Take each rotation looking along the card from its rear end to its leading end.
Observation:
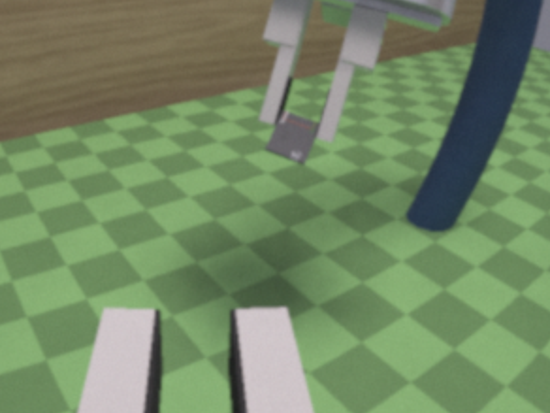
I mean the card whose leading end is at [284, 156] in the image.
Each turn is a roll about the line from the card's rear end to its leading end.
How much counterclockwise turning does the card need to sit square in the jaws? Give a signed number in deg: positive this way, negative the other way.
-5
